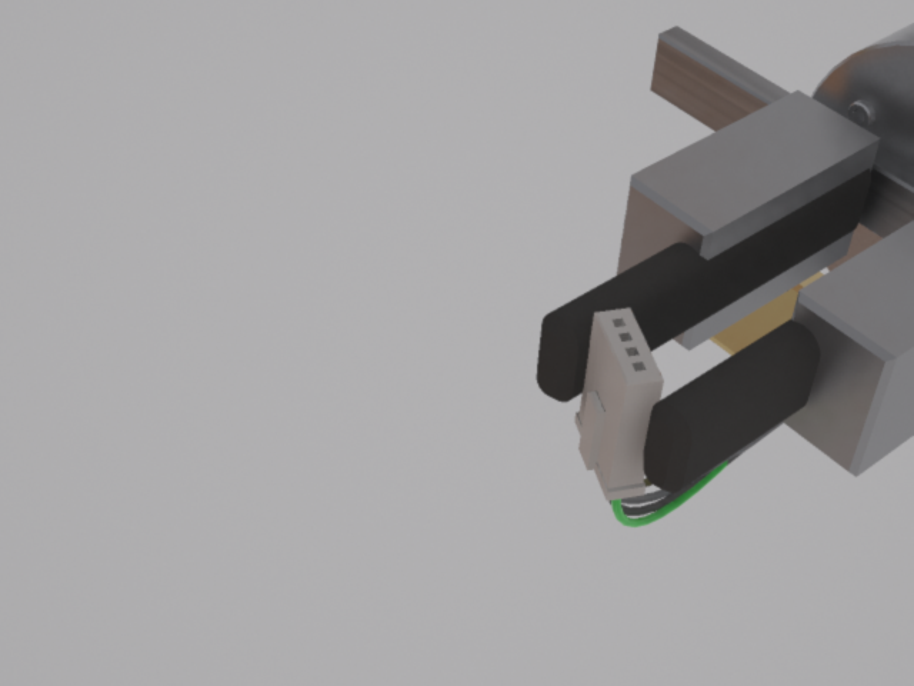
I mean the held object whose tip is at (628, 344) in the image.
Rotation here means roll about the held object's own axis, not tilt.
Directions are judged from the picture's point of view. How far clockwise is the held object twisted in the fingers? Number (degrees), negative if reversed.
26

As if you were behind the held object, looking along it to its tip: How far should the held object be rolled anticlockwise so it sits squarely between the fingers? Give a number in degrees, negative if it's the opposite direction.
-26

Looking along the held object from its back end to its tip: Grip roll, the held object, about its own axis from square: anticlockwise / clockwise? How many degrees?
anticlockwise, 26°
